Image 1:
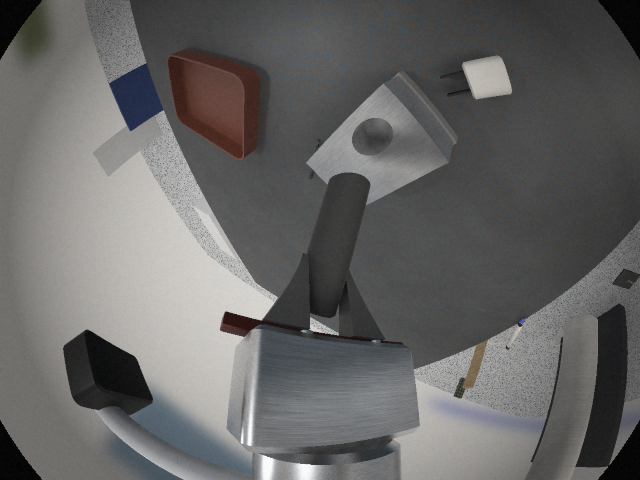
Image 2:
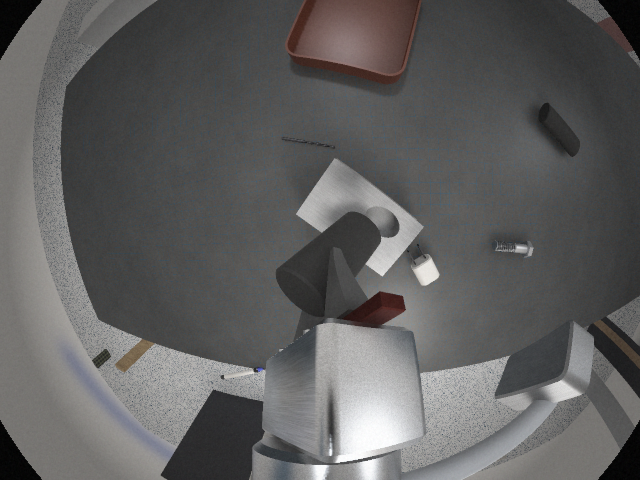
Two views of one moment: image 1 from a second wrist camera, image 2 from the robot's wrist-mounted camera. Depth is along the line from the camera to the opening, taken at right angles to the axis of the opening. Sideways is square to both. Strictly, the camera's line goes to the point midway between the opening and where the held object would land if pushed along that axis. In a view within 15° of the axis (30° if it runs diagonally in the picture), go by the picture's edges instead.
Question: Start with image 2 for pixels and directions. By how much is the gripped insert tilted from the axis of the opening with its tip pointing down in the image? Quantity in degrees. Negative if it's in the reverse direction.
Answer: -13
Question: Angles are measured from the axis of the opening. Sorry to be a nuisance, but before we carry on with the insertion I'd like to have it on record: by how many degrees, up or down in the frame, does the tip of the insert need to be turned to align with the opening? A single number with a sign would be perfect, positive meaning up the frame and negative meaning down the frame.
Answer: -13°
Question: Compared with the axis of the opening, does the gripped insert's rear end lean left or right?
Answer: Left
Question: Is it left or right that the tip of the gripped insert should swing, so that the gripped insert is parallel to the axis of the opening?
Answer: Left
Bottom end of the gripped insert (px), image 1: (349, 182)
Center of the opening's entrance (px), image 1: (371, 137)
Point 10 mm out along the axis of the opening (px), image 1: (365, 143)
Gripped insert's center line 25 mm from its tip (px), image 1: (338, 220)
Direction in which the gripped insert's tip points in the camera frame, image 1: [0.28, -0.95, 0.16]
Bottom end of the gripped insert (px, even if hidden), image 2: (362, 229)
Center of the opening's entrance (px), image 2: (382, 222)
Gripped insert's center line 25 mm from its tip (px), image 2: (347, 244)
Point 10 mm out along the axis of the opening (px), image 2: (384, 224)
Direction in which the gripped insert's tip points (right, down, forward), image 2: [0.53, -0.44, 0.72]
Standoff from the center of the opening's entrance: 29 mm
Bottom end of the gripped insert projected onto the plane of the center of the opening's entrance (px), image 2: (361, 221)
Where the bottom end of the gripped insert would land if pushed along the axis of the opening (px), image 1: (367, 160)
